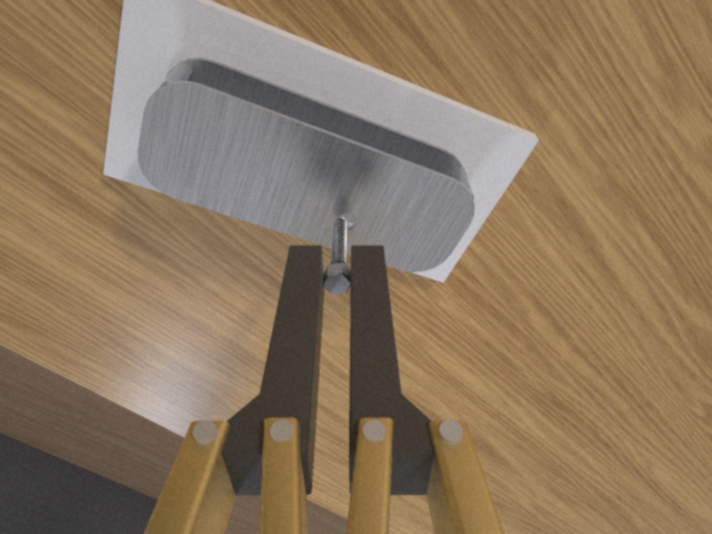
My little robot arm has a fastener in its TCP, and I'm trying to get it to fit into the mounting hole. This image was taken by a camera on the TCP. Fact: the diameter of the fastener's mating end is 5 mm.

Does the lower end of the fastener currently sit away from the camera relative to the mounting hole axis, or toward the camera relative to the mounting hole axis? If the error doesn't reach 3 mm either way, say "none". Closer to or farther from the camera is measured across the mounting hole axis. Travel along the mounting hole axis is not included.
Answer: none
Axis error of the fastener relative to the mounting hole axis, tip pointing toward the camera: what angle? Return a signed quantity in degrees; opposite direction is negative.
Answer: -3.2
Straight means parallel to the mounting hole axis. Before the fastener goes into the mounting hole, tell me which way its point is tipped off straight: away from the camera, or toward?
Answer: Away
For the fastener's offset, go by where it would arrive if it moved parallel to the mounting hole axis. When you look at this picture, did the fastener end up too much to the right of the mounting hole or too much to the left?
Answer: left
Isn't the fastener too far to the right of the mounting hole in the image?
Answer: No
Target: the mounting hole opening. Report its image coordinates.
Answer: (346, 222)
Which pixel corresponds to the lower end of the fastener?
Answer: (341, 223)
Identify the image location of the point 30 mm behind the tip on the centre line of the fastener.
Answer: (337, 276)
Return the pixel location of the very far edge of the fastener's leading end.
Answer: (340, 229)
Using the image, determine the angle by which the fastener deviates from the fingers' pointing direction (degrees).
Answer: 6.7 degrees
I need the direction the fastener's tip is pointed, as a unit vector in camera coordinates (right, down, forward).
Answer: [0.01, -0.59, 0.81]
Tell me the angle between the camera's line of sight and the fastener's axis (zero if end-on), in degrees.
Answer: 31.4 degrees
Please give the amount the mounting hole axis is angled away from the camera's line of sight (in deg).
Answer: 34.5 degrees
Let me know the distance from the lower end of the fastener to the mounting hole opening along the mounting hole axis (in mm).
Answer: 3.1 mm
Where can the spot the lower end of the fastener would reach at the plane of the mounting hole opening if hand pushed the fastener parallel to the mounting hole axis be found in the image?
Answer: (341, 217)
